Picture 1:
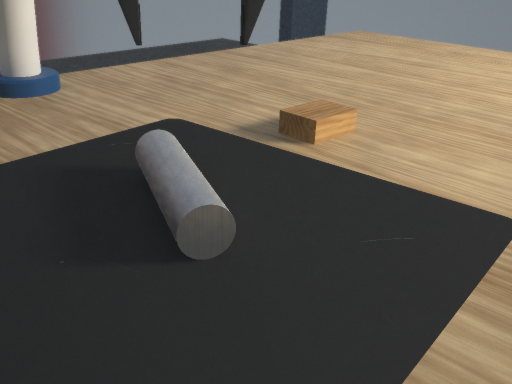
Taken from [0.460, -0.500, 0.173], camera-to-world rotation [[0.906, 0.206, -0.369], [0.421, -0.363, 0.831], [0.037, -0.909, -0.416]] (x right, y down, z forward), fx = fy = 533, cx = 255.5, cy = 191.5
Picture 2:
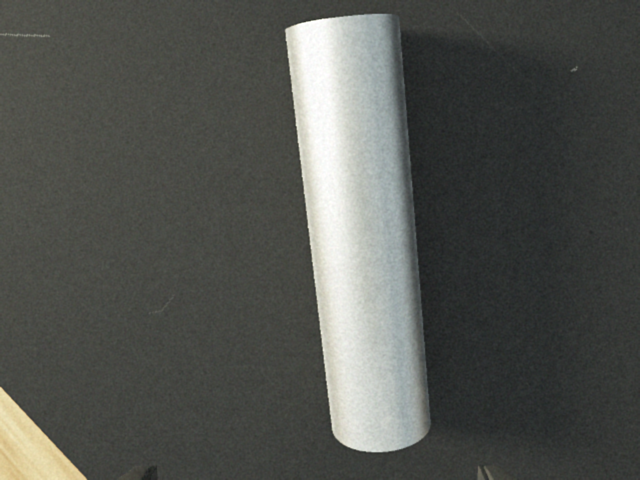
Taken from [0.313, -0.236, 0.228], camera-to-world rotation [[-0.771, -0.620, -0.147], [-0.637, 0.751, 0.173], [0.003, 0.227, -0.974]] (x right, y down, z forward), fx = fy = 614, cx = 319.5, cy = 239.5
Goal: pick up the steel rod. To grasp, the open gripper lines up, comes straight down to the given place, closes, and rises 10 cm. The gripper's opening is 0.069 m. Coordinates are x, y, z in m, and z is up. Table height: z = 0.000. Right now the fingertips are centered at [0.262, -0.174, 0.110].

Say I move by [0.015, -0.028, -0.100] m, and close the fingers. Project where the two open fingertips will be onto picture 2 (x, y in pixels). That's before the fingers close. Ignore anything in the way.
[238, 233] and [429, 233]

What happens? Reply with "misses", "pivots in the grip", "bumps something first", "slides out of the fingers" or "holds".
holds

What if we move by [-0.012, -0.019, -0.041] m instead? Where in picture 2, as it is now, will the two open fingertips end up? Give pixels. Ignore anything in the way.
[271, 363] and [518, 363]

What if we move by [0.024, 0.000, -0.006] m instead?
[74, 397] and [388, 397]
